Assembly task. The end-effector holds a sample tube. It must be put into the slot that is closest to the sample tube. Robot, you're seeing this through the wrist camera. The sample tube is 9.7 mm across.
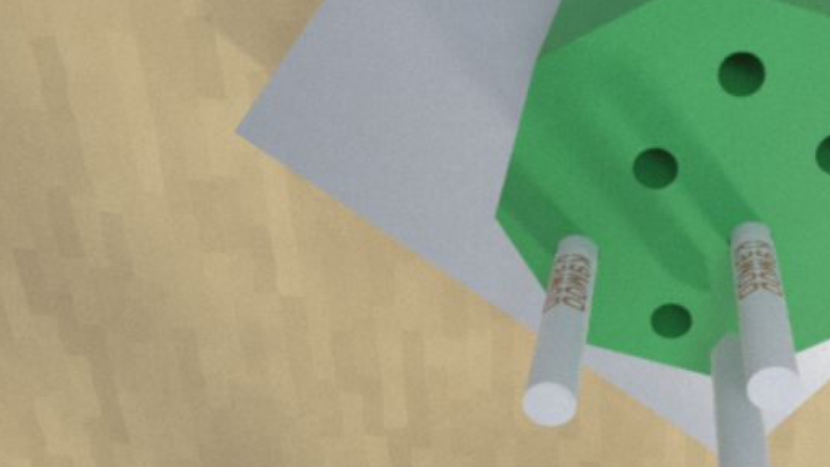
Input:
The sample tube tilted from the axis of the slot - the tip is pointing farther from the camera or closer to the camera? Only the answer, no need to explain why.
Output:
Farther
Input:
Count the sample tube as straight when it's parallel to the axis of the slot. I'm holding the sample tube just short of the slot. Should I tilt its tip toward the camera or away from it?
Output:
Toward the camera.
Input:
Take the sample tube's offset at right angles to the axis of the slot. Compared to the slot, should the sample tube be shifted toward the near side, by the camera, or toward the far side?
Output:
Toward the far side, 1.7 mm.
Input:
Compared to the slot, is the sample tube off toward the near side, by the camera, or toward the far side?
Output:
Toward the near side, 1.7 mm.
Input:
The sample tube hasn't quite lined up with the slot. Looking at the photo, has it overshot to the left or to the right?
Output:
It has overshot to the right.
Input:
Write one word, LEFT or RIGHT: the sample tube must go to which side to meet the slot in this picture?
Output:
LEFT
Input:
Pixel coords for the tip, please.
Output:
(729, 336)
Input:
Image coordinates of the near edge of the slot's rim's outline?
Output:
(670, 303)
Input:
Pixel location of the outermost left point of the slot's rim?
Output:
(650, 322)
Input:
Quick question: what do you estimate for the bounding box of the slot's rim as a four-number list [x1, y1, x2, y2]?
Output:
[650, 303, 692, 338]
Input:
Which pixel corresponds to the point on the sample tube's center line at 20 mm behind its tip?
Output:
(735, 387)
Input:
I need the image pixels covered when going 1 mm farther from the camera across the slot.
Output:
3.5
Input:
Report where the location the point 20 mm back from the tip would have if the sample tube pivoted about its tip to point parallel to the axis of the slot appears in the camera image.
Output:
(735, 391)
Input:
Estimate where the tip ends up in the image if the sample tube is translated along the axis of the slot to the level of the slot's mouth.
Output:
(727, 312)
